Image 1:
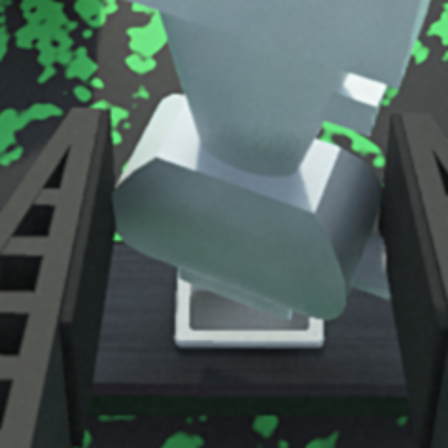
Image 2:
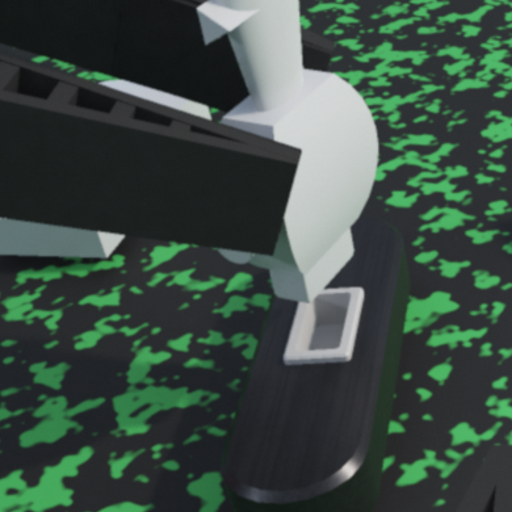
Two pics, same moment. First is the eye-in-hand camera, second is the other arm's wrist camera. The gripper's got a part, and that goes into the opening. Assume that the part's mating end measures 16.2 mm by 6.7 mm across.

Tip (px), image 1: (241, 279)
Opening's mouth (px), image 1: (249, 304)
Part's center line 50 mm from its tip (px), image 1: (253, 65)
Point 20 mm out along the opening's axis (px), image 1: (249, 247)
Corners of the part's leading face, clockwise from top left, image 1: (198, 240), (302, 279), (287, 320), (180, 280)
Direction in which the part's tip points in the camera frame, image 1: [-0.02, 0.59, 0.81]
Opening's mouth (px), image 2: (324, 320)
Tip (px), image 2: (315, 275)
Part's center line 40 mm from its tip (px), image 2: (272, 56)
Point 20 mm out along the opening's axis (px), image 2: (301, 222)
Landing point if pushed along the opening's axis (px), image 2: (325, 317)
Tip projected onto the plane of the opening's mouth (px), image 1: (242, 303)

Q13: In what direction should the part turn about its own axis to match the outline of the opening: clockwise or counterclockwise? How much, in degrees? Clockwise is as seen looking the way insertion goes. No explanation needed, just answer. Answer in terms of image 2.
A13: Counterclockwise, 21°

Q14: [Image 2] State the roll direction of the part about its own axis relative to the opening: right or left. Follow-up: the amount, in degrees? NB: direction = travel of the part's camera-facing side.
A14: Left, 21°

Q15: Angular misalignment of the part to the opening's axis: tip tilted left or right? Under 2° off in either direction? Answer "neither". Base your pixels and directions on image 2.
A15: neither

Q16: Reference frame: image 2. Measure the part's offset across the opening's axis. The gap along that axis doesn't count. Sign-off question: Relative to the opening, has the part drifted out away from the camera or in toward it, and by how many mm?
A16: Out away from the camera, 1.0 mm

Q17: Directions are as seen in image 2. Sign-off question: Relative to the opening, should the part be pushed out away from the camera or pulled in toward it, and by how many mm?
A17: In toward the camera, 1.0 mm

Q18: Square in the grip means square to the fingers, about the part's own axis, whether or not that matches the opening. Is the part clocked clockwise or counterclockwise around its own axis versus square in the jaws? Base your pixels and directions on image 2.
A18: Clockwise

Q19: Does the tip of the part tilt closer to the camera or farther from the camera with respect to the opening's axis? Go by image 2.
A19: Farther

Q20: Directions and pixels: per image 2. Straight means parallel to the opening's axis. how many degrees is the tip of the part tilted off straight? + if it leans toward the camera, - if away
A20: -2°
